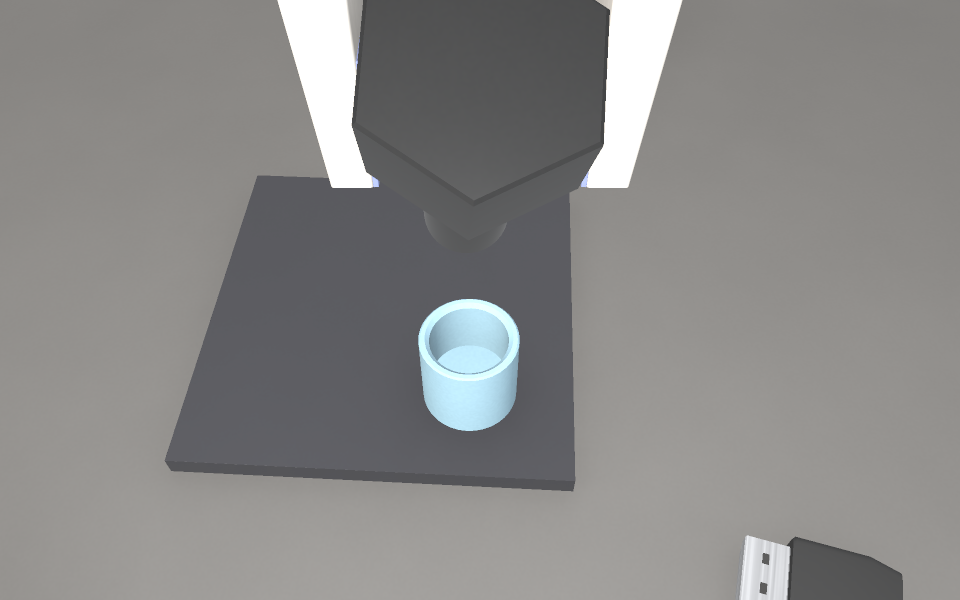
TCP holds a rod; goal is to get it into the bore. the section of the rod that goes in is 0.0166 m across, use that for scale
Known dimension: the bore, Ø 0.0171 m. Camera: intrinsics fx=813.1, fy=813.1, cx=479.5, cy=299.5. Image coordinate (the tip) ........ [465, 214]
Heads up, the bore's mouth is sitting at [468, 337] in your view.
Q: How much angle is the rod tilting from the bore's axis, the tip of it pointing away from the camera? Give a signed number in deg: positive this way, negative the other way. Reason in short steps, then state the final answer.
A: If it were straight, the rod would be seen about 44° from end-on
It's seen about 14° from end-on
Its rear end leans 44 - 14 = 30° towards the camera, so its tip points away from the camera
Answer: 30
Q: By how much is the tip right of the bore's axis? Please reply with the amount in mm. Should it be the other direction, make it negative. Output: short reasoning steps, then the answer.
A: Tip at [465, 214], bore at [468, 337]
Gap along the axis ≈ 25.0 mm
Pushed straight in, it lands at [467, 293]
Its miss has a component of 0.7 px left
Scale that way ≈ 4.59 px/mm
Offset = 0.7 / 4.59 = 0.2 mm
Answer: -0.2
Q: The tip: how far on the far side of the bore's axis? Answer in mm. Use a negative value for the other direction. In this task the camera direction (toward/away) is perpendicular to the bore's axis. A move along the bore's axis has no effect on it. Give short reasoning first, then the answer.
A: Tip at [465, 214], bore at [468, 337]
Gap along the axis ≈ 25.0 mm
Pushed straight in, it lands at [467, 293]
Its miss has a component of 44.1 px away from the camera
Scale that way ≈ 3.65 px/mm
Offset = 44.1 / 3.65 = 12.1 mm
Answer: 12.1
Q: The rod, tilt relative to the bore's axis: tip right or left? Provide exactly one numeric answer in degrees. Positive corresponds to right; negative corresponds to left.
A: -2
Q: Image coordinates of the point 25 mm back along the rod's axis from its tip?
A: [470, 177]
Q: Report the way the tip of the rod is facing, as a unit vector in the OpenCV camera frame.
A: [-0.05, 0.14, 0.99]
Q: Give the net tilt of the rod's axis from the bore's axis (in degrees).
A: 30
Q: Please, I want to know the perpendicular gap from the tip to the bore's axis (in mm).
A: 12.1
